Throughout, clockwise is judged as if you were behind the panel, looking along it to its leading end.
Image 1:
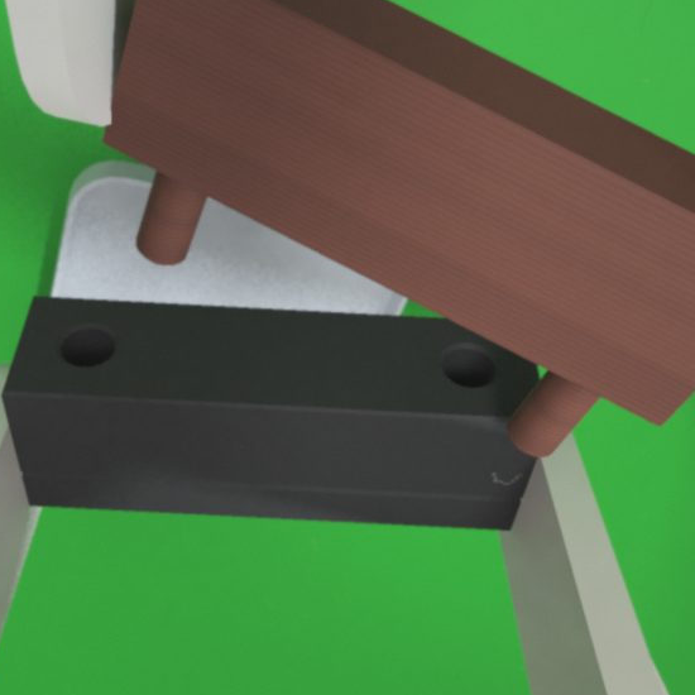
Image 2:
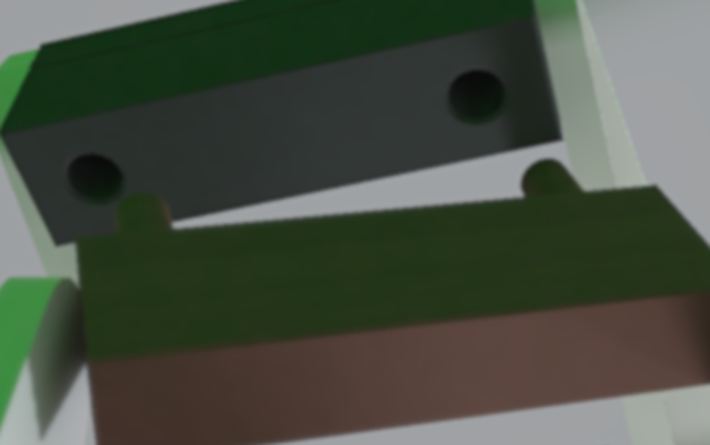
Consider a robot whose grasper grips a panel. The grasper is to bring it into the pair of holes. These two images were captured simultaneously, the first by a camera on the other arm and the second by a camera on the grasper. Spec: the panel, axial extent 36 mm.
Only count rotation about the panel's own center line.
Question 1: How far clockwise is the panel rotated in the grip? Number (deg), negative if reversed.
2
